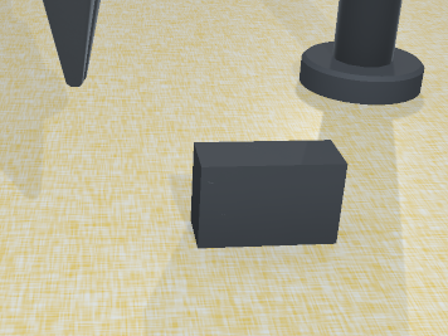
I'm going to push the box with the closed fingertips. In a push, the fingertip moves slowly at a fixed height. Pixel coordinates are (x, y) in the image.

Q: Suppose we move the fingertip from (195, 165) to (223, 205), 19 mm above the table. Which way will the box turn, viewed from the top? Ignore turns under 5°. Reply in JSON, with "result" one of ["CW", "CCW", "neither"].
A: {"result": "CCW"}
